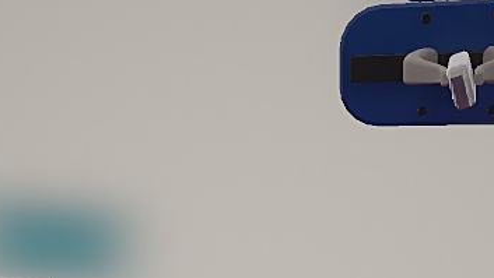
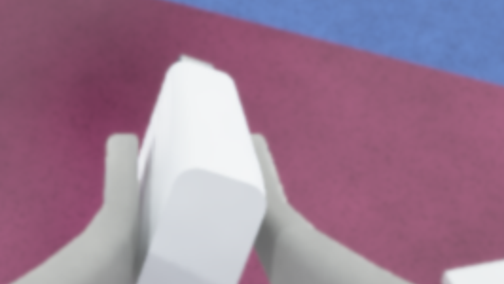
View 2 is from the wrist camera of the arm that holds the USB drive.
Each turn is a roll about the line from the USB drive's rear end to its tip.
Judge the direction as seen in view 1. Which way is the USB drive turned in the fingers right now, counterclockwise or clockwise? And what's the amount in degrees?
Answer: Counterclockwise, 18.0°
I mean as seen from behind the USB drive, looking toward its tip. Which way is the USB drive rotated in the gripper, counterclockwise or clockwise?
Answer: Clockwise
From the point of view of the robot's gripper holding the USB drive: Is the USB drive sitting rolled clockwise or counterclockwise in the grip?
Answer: Clockwise
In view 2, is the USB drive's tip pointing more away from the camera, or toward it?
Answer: Away
